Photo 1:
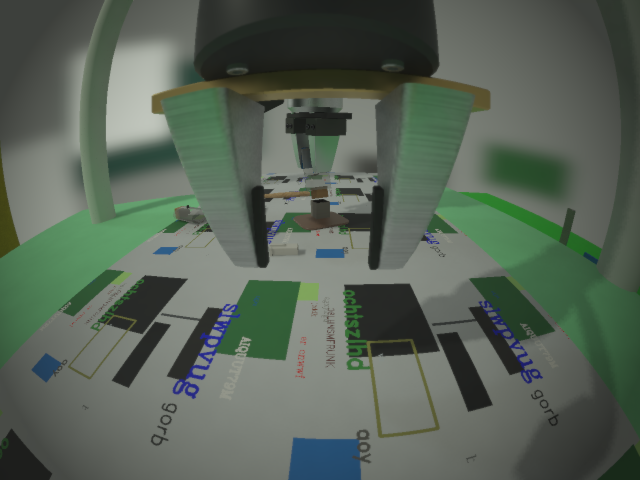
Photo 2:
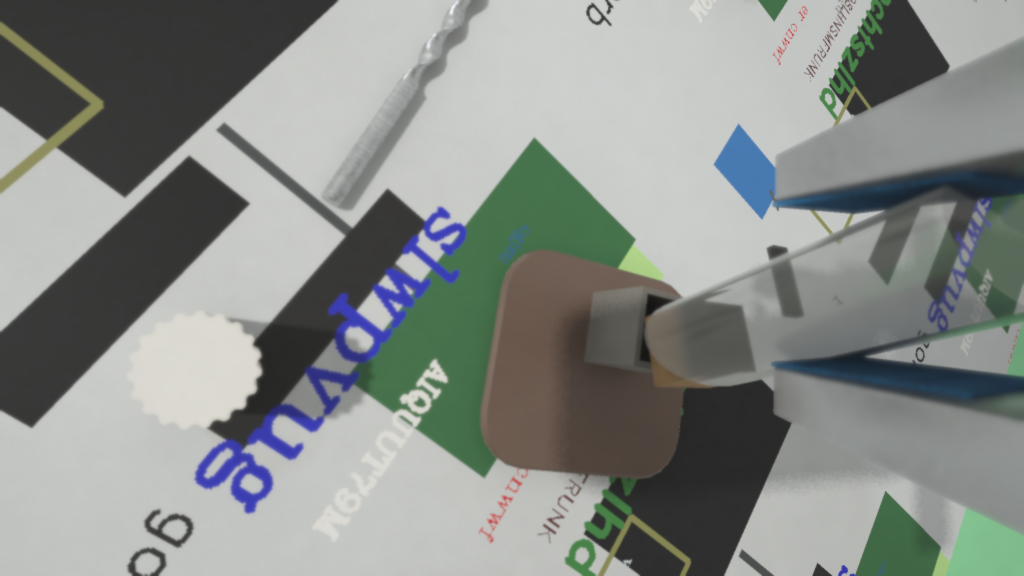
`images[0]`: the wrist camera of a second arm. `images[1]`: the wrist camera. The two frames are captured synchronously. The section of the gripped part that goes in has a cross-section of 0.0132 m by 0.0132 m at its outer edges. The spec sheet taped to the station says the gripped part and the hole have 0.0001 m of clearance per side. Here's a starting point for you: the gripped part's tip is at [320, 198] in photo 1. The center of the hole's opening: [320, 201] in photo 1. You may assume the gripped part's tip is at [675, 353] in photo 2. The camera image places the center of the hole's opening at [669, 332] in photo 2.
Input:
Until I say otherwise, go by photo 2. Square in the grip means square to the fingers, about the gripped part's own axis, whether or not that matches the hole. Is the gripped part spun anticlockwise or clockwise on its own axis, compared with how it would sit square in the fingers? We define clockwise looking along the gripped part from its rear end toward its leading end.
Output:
Clockwise
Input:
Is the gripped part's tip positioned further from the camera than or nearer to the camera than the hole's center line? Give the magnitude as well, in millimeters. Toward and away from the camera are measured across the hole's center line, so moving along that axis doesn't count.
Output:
2.7 mm nearer
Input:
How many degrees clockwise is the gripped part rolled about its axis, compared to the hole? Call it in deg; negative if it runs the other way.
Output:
-7
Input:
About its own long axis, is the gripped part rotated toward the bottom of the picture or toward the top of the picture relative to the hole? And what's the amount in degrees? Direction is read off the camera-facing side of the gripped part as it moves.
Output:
7 degrees down
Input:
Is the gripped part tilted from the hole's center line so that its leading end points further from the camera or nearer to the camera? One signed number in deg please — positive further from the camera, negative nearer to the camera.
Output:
-2
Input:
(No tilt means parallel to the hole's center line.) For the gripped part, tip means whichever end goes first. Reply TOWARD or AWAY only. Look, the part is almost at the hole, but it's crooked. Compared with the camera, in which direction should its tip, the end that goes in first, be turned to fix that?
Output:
AWAY
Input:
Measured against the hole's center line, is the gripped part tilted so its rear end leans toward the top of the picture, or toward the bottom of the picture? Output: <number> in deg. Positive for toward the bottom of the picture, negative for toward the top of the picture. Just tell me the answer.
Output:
-15
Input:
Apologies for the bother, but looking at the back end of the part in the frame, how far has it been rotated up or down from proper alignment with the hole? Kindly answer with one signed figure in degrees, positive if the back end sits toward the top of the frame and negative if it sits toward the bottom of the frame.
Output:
+15°
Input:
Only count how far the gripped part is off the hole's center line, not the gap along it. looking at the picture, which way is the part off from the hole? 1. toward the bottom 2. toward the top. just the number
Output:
1
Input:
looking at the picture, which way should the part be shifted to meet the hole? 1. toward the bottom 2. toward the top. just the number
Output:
2
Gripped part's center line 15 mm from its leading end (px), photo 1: [318, 184]
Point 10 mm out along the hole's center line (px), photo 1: [320, 192]
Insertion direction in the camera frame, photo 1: [0.01, 0.92, 0.39]
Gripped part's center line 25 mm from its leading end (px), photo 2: [788, 317]
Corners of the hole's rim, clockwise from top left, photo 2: [647, 293], [698, 306], [691, 370], [639, 360]
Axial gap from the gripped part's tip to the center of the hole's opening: 4.5 mm
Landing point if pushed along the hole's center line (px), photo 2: [659, 352]
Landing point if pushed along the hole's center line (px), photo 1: [320, 202]
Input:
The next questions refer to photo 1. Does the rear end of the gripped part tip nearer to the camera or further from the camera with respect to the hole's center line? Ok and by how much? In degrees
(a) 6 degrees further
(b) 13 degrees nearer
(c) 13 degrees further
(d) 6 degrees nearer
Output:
c
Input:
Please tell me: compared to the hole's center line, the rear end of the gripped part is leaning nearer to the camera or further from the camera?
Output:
Further
